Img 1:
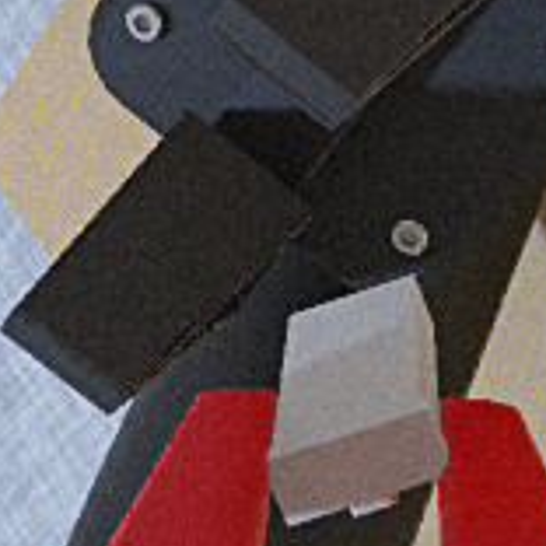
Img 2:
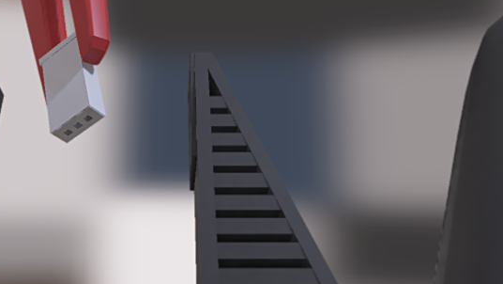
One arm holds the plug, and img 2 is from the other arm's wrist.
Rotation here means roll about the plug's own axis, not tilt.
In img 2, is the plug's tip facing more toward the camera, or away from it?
toward

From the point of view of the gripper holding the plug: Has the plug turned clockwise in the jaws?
no

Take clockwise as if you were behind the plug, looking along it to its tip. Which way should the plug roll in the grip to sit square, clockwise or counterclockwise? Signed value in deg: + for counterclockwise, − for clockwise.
-23

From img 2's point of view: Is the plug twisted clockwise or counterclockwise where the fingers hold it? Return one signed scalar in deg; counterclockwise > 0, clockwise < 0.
-23
